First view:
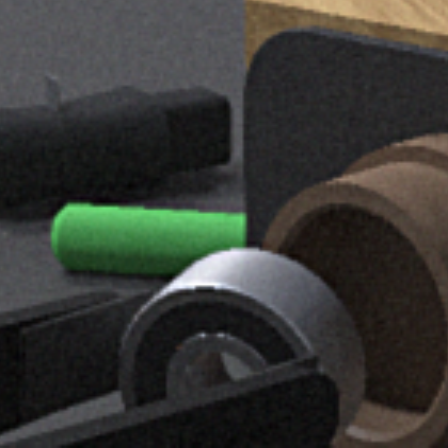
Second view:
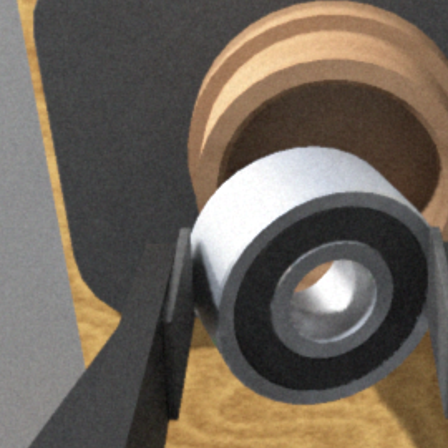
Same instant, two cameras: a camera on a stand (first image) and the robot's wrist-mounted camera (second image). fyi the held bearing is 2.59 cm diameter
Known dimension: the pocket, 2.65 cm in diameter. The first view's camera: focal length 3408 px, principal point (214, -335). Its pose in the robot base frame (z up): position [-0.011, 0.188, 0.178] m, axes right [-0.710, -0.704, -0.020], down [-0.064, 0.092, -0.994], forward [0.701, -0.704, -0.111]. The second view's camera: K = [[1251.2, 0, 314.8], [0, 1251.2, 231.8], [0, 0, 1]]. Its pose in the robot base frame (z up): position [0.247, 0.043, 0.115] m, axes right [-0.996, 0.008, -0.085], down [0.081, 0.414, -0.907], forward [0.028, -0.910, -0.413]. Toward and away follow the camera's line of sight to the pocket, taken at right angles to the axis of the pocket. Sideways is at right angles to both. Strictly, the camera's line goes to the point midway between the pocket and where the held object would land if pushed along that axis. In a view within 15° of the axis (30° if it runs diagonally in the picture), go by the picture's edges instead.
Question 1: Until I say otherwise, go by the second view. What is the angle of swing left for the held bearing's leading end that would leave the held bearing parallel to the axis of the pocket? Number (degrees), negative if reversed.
-21
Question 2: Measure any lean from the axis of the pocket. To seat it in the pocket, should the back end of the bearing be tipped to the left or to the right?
left
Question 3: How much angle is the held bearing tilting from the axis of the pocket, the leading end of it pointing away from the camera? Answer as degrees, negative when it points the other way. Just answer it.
-4
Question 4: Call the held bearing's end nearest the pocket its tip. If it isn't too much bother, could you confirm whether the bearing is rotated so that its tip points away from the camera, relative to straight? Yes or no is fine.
No
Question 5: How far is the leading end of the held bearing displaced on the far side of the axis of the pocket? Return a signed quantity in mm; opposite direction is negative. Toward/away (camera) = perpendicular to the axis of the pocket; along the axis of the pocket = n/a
2.6
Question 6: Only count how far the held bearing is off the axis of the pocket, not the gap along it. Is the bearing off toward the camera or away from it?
away
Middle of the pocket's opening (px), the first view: (357, 322)
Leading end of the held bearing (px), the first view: (260, 356)
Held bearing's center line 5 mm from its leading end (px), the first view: (243, 372)
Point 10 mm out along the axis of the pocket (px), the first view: (298, 342)
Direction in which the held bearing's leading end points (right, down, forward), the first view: [0.41, -0.19, 0.89]
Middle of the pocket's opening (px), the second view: (334, 192)
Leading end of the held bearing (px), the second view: (296, 254)
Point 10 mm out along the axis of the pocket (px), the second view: (336, 226)
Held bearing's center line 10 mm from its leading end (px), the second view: (329, 296)
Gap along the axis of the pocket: 11.4 mm
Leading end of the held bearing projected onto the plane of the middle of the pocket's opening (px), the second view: (296, 213)
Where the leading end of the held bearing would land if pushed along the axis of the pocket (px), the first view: (328, 333)
